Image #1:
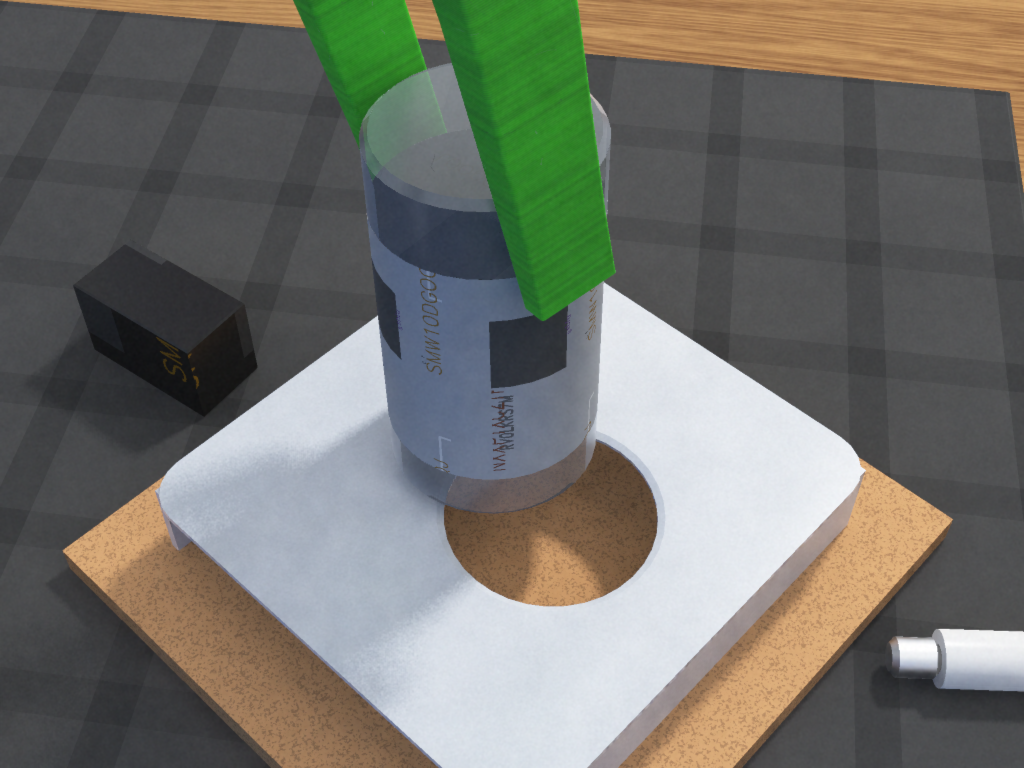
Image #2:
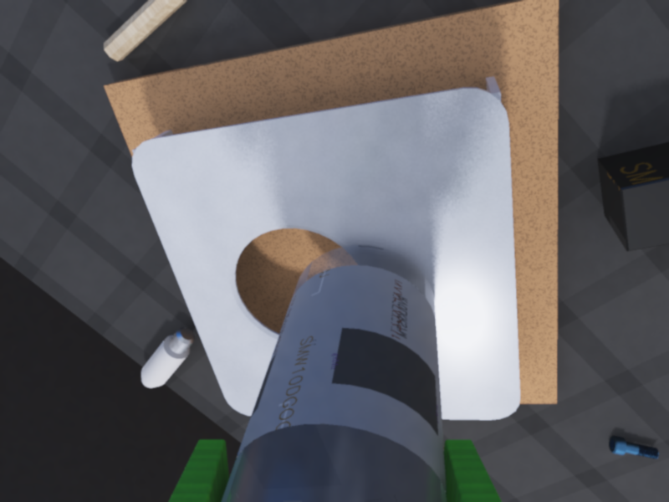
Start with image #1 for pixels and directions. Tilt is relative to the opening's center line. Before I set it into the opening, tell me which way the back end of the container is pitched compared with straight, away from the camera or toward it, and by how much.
Away from the camera by 3.9°
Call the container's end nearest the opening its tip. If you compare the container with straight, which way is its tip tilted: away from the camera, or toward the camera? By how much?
Toward the camera, 3.9 degrees
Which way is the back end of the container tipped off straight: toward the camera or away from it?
The back end is tipped away from the camera.
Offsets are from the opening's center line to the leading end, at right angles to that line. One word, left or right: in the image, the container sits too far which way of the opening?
left
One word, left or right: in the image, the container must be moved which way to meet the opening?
right
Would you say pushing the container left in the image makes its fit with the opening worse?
Yes
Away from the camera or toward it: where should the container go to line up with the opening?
Toward it
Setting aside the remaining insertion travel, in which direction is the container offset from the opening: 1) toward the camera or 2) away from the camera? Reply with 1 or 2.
2
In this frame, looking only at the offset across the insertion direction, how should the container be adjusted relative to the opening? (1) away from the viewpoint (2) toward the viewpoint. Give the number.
2
